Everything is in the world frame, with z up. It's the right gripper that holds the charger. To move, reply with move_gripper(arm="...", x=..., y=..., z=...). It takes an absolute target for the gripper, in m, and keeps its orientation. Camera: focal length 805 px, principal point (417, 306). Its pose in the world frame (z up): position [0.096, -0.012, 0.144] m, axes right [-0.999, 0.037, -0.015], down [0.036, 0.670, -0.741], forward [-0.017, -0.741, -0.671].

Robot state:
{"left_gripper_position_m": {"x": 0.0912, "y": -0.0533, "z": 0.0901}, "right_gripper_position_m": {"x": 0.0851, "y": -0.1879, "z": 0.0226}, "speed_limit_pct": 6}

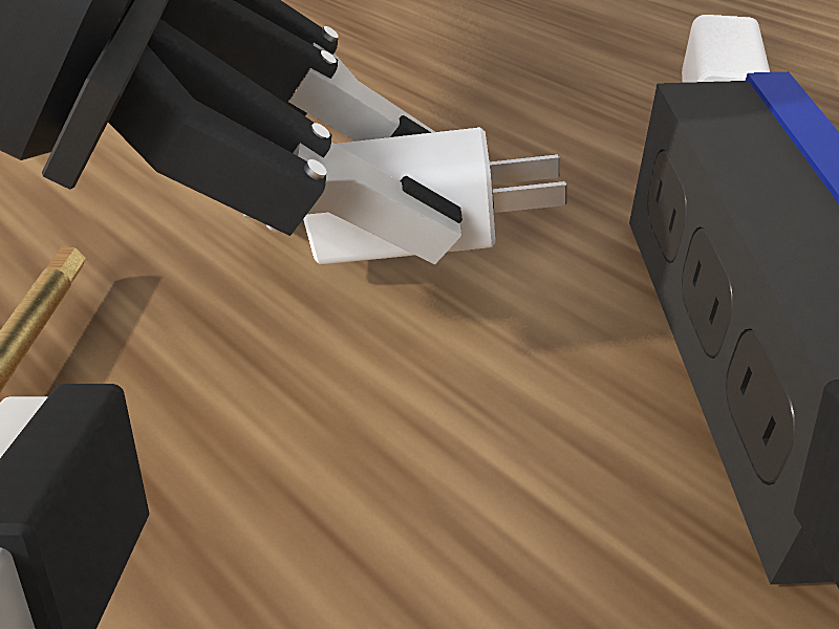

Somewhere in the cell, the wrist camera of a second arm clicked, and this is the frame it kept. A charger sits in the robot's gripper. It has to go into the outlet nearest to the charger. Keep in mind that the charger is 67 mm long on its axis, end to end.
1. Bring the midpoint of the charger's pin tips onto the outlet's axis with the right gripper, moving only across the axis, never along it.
move_gripper(arm="right", x=0.0851, y=-0.1797, z=0.0190)
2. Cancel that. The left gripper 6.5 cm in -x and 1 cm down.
move_gripper(arm="left", x=0.0262, y=-0.0533, z=0.0801)
